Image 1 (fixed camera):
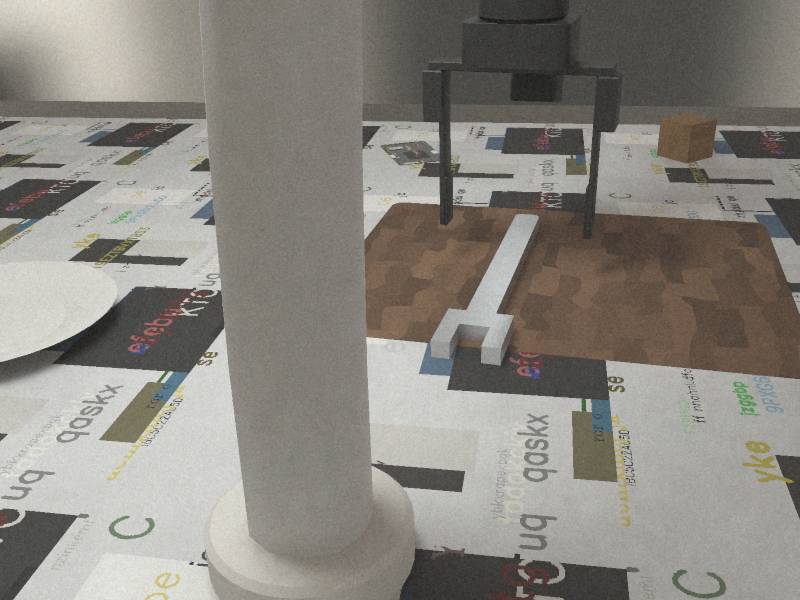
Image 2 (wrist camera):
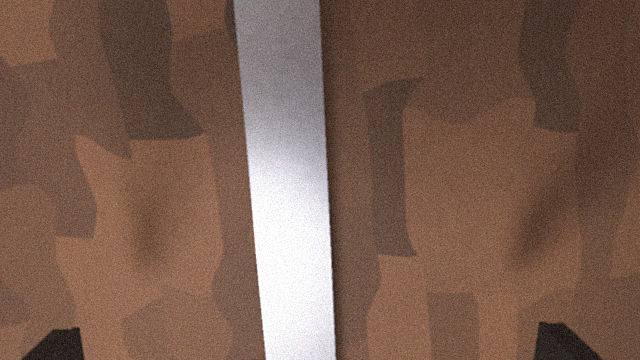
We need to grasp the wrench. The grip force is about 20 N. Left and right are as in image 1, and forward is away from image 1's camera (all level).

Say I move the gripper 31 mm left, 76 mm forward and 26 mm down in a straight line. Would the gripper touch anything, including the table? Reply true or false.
true
